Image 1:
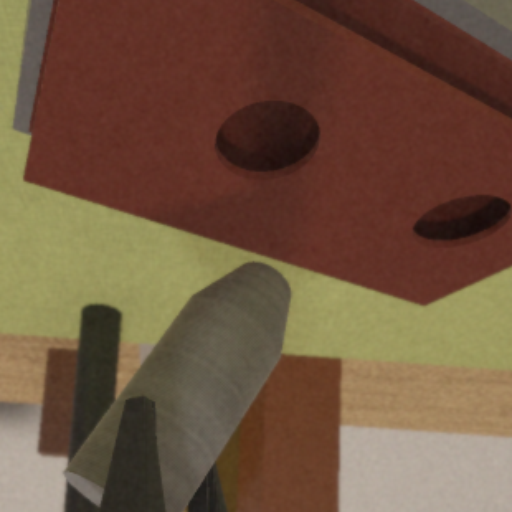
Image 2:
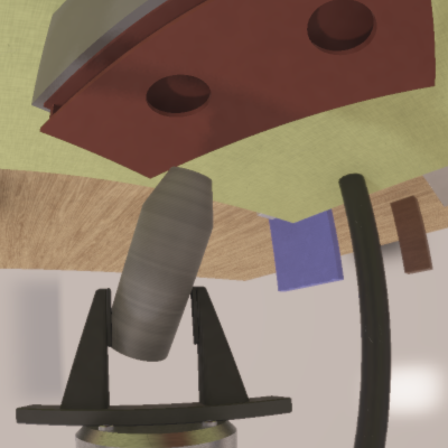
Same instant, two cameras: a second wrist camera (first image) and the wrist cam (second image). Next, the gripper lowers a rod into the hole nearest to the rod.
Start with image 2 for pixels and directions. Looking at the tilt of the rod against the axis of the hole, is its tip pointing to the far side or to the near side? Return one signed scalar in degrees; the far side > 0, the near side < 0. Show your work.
If it were straight, the rod would be seen about 60° from end-on
It's seen about 80° from end-on
Its rear end leans 80 - 60 = 20° to the far side, so its tip points to the near side
Answer: -20
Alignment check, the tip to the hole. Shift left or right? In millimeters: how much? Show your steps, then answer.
Tip at (191, 174), hole at (178, 97)
Gap along the axis ≈ 42.7 mm
Pushed straight in, it lands at (180, 96)
Its miss has a component of 2.1 px right
Scale that way ≈ 2.25 px/mm
Offset = 2.1 / 2.25 = 0.9 mm
Answer: 0.9 mm left
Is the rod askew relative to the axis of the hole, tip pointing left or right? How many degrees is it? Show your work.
Tip at (191, 174)
50 mm back along its center line: (152, 293)
If it were straight, that would be at (203, 302)
The difference has a component of 53.6 px left
At about 2.67 px/mm, that's 53.6 / 2.67 = 20.1 mm
Its rear end leans asin(20.1 / 50) = 24° that way, so its tip points right
Answer: 24 deg right
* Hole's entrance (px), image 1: (266, 144)
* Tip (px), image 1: (263, 286)
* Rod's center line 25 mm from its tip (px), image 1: (217, 354)
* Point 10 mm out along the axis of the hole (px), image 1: (265, 176)
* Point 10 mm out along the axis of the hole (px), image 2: (181, 112)
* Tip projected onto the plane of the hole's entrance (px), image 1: (269, 145)
